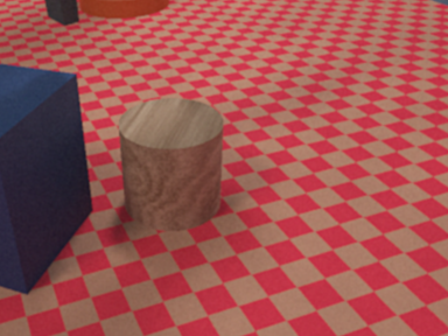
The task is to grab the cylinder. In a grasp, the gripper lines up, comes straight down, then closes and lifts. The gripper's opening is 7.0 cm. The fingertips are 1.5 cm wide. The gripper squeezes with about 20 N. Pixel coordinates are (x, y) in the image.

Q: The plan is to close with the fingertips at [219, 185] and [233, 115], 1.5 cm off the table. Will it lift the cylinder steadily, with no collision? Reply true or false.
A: false
